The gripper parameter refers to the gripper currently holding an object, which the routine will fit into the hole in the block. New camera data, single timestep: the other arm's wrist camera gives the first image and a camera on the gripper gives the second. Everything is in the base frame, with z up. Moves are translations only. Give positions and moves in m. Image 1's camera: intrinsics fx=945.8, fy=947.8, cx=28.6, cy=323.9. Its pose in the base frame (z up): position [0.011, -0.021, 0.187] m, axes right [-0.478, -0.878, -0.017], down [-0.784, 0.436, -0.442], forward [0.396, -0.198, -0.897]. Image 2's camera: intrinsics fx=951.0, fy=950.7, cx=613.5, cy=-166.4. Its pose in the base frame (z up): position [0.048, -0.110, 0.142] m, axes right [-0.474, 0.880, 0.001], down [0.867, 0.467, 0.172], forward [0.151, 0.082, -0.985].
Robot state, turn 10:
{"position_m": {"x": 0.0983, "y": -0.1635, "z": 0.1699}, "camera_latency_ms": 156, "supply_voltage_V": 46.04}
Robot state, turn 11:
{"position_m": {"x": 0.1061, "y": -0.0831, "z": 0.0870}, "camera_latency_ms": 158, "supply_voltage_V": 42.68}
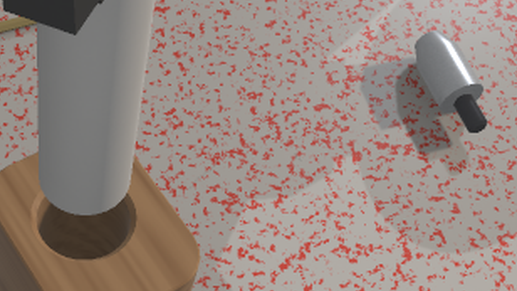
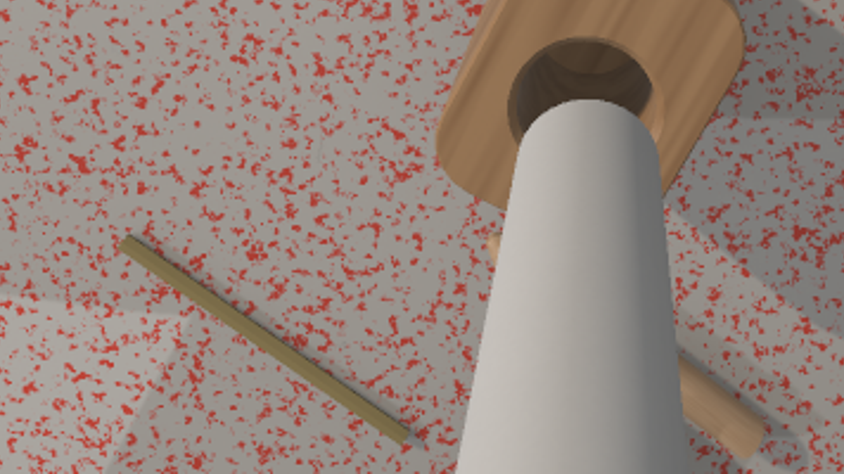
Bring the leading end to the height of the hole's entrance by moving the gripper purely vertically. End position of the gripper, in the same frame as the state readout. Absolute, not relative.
{"x": 0.1061, "y": -0.0831, "z": 0.0719}
